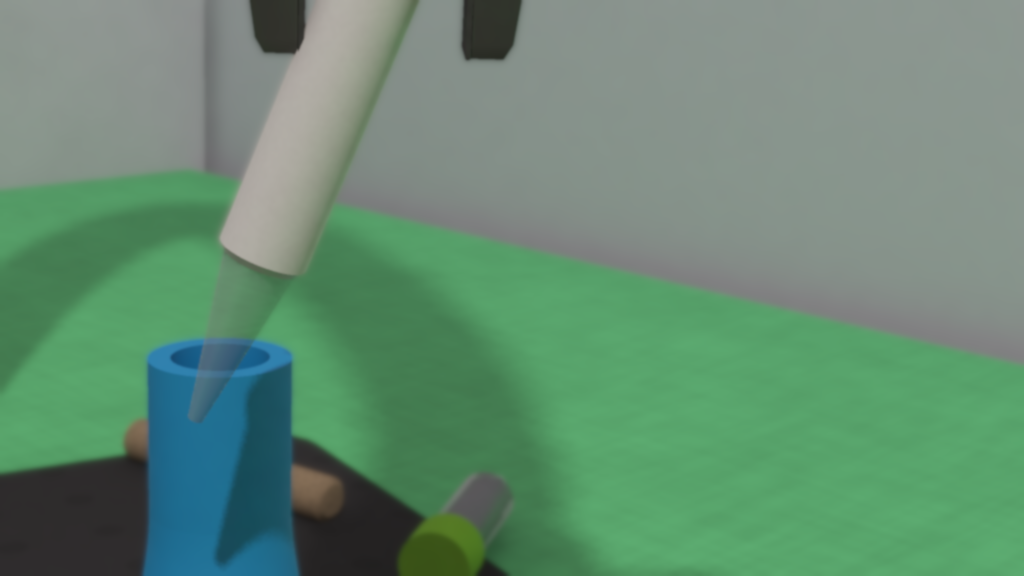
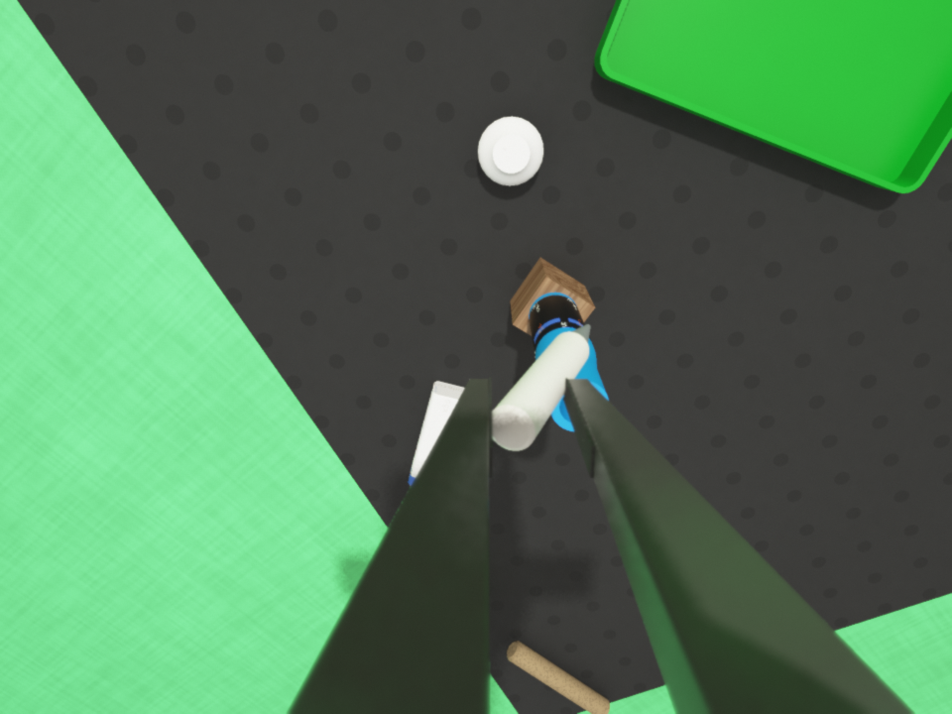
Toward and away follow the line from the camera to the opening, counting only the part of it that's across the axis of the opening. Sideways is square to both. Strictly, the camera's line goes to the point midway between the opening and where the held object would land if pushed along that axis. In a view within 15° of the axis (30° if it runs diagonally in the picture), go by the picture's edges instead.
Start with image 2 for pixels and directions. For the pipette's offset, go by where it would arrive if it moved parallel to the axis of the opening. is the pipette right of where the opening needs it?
yes
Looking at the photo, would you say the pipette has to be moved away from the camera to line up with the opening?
Yes
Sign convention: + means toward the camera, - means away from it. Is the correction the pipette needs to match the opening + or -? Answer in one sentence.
The correction is -.
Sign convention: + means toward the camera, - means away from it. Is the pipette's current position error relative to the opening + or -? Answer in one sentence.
The error is +.
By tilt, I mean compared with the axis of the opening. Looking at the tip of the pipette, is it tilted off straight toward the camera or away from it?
Away
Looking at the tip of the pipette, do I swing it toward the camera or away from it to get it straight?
Toward
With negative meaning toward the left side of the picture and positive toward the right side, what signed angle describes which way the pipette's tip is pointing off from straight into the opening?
+19°
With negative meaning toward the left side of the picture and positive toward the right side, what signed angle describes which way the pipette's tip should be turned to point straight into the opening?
-19°
